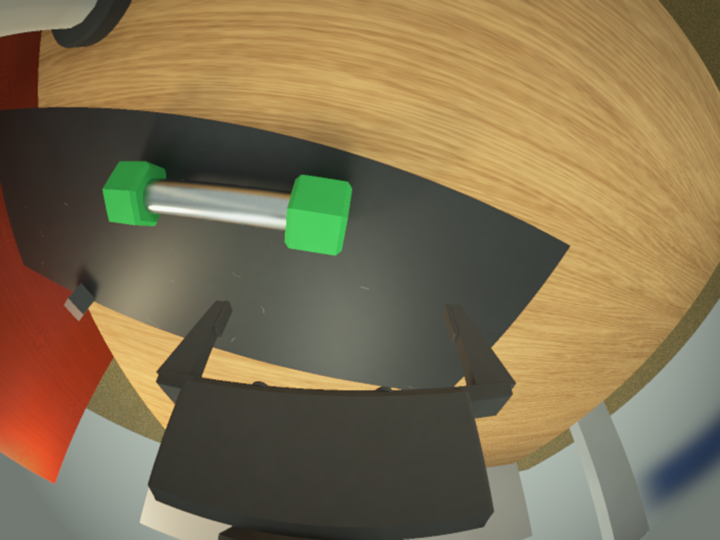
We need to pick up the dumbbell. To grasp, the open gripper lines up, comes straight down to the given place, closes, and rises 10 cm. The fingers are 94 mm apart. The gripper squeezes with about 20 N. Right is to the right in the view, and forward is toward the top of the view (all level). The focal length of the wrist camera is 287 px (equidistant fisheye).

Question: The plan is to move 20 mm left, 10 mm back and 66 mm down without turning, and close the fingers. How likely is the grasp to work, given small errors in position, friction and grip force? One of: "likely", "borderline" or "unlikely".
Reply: unlikely
